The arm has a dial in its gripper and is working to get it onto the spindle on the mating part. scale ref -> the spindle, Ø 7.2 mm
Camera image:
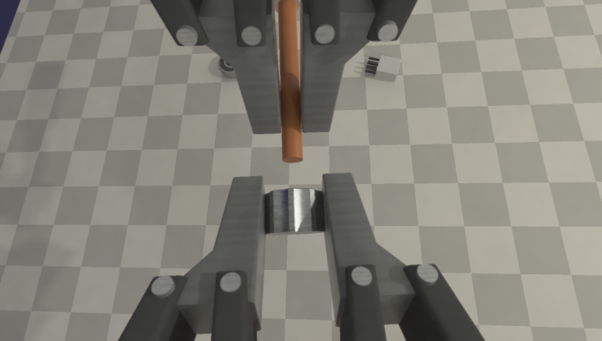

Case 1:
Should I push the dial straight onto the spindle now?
Yes. It's lined up and straight, so push it straight on.

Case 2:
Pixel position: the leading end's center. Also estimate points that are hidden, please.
(293, 193)

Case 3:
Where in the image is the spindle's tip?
(292, 159)

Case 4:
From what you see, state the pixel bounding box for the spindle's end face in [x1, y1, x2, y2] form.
[282, 156, 303, 162]

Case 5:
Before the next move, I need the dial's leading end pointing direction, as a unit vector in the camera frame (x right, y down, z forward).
[-0.04, -0.97, 0.25]

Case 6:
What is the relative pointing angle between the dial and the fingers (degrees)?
33°

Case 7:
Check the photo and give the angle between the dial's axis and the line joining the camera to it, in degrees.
80°

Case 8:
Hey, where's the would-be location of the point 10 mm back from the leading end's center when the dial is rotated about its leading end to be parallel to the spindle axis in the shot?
(295, 223)
